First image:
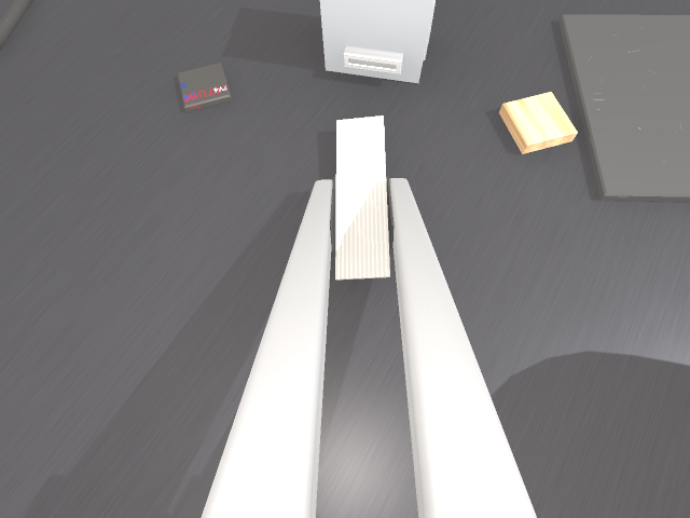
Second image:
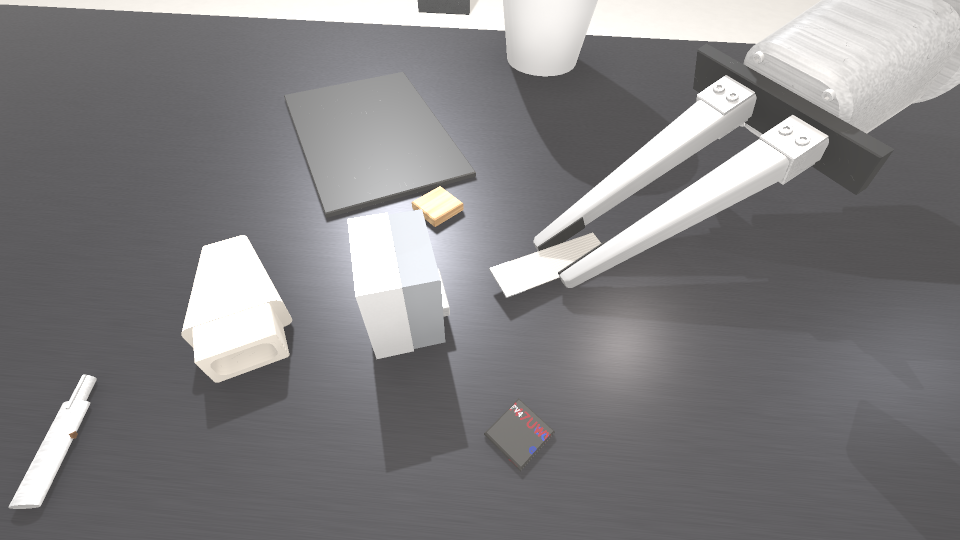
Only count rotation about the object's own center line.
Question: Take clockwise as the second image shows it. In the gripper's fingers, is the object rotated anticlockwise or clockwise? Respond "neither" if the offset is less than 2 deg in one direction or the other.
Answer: clockwise

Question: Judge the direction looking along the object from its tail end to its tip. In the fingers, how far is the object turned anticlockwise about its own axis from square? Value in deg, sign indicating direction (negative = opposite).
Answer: +6

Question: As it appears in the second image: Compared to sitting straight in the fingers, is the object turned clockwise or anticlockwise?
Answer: clockwise
